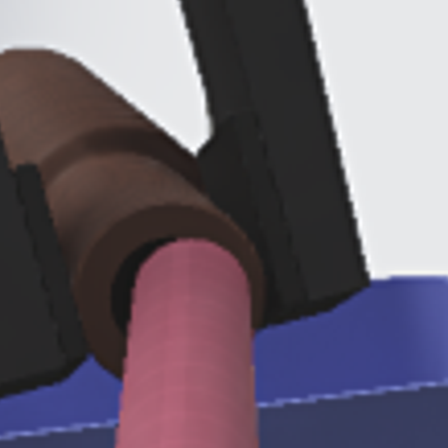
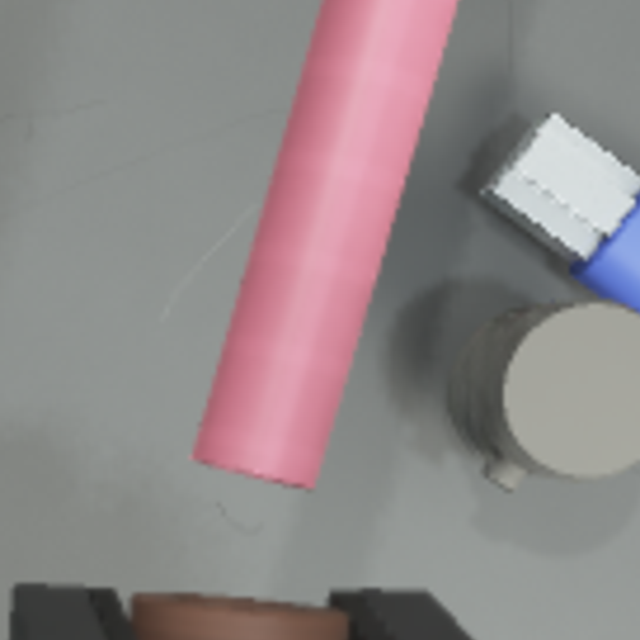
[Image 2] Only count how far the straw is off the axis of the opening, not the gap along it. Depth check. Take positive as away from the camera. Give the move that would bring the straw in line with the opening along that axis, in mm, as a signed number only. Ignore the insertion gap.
+2
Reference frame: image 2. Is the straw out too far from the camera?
No
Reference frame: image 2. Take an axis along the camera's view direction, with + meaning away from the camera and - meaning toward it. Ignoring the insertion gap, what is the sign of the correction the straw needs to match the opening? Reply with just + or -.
+
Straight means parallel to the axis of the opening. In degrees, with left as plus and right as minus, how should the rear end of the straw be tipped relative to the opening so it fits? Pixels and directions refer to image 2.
+10°
